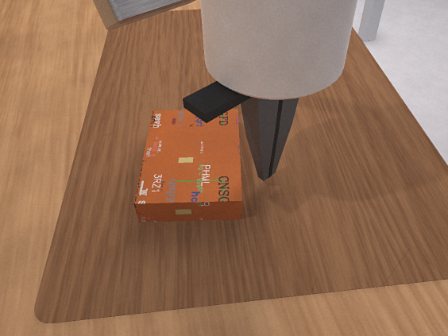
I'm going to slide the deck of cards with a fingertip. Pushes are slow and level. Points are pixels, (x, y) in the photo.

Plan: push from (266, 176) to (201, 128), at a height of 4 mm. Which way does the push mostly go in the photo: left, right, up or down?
left

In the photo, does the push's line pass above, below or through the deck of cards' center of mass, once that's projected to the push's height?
Above it

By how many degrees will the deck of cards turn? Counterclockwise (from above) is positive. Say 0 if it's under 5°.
32
